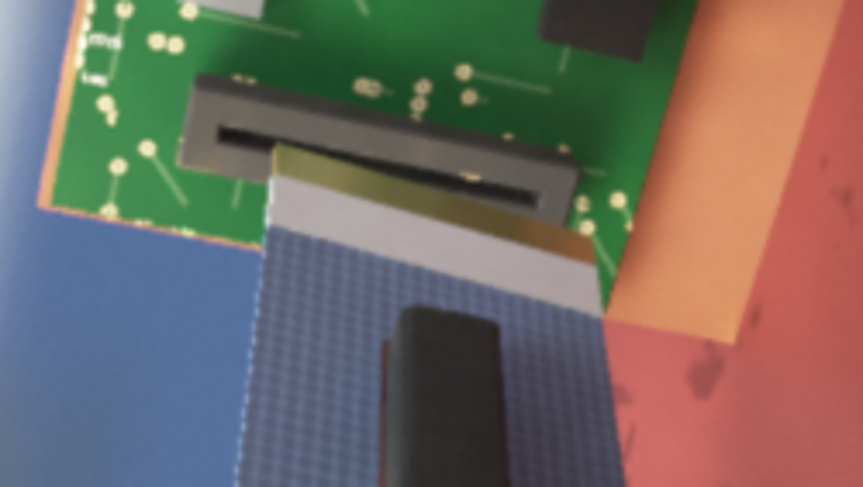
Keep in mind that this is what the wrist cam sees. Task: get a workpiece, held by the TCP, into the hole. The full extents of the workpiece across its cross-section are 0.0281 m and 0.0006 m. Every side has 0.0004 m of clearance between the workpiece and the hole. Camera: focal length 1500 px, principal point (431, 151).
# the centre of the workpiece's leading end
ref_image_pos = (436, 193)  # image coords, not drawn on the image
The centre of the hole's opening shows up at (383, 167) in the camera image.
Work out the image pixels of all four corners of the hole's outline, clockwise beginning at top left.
(221, 126), (542, 193), (538, 207), (218, 141)

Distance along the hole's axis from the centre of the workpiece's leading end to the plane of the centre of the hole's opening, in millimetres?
6 mm

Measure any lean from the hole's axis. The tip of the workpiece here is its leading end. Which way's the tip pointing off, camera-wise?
Toward the camera.

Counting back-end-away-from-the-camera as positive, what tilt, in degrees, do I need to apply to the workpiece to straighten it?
-19 degrees

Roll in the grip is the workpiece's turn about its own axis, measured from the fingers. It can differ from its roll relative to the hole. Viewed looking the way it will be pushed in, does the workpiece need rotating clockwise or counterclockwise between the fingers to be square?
counterclockwise

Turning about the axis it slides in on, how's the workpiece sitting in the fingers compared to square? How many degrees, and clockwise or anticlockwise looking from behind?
6 degrees clockwise

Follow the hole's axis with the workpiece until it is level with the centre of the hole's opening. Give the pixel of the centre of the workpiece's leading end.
(428, 171)

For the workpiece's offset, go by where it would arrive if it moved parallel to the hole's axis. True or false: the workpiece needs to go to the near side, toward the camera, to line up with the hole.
True

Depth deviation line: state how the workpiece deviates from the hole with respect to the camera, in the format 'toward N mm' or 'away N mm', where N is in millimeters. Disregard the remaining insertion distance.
away 2 mm

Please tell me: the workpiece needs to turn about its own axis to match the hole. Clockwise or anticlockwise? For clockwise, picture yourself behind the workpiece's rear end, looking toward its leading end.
anticlockwise

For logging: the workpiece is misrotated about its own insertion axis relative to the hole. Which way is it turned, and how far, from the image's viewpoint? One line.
clockwise 6 degrees

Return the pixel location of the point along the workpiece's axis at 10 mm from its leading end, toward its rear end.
(438, 273)

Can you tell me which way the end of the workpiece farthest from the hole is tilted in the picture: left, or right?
Left

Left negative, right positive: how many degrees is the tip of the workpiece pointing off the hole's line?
12°
